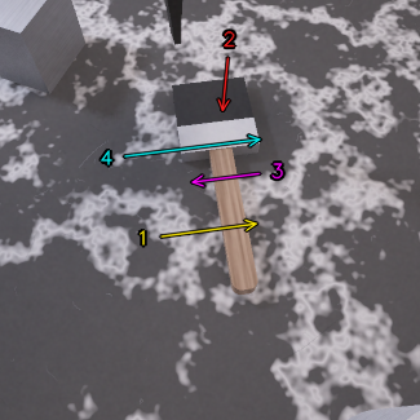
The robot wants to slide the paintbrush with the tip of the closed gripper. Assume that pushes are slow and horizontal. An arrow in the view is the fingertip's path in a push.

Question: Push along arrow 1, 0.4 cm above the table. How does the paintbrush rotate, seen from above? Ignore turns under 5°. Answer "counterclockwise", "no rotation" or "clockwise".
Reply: counterclockwise
